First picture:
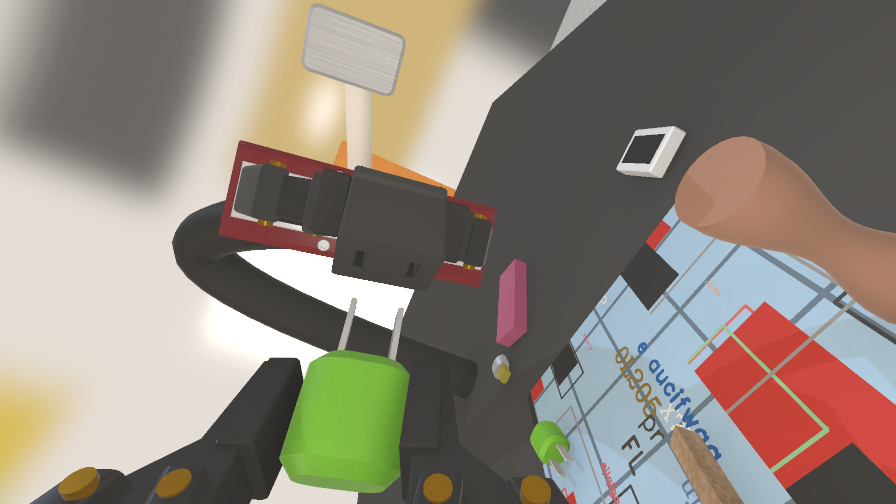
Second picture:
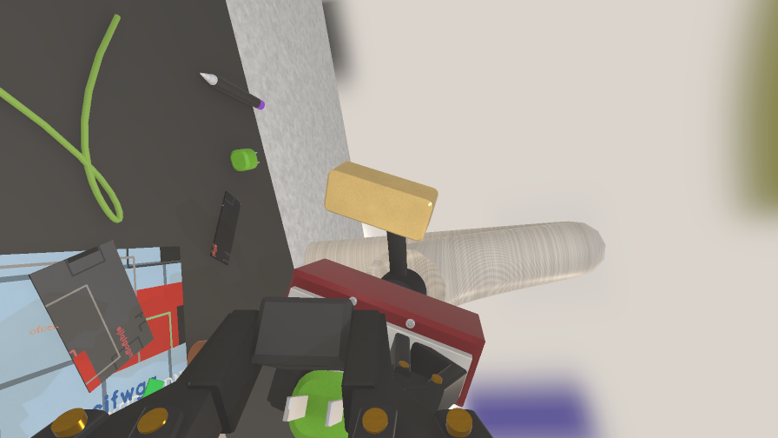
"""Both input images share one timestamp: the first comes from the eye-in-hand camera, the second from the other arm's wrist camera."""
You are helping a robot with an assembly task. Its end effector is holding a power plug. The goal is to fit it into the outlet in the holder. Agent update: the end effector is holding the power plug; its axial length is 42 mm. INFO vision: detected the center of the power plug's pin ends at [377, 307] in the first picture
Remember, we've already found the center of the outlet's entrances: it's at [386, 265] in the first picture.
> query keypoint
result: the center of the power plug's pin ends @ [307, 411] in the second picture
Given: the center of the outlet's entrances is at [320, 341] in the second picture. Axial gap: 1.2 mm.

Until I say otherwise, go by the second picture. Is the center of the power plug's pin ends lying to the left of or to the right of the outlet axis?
left
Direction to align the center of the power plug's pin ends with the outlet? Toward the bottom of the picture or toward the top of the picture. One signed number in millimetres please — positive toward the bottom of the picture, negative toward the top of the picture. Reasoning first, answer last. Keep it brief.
Tip at [307, 411], outlet at [320, 341]
Gap along the axis ≈ 1.2 mm
Pushed straight in, it lands at [306, 411]
Its miss has a component of 70.5 px toward the bottom of the picture
Scale that way ≈ 3.66 px/mm
Offset = 70.5 / 3.66 = 19.3 mm
Answer: -19.3
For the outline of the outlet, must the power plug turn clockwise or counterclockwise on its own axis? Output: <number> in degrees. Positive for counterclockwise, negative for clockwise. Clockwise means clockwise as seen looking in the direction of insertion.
-4
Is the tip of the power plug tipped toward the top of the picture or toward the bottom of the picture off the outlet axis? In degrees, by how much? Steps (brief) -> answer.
Tip at [307, 411]
30 mm back along its center line: [332, 405]
If it were straight, that would be at [326, 407]
The difference has a component of 2.3 px toward the top of the picture
At about 3.08 px/mm, that's 2.3 / 3.08 = 0.7 mm
Its back end leans asin(0.7 / 30) = 1° that way, so its tip points toward the bottom of the picture
Answer: 1° down
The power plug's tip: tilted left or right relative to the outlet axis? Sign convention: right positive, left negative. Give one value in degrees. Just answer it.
-4
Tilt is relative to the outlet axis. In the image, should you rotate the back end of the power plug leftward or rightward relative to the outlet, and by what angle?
Leftward, 4°
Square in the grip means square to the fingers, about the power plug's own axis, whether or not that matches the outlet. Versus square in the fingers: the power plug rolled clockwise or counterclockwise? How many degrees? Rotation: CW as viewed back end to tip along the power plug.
15° clockwise
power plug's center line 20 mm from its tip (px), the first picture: [361, 379]
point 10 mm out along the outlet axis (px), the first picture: [380, 303]
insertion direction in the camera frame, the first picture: [0.03, -0.80, 0.59]
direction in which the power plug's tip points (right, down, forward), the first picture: [0.08, -0.77, 0.63]
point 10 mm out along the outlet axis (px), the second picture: [326, 345]
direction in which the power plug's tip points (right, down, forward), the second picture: [-0.09, -0.44, -0.89]
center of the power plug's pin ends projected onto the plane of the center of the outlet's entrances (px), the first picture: [377, 303]
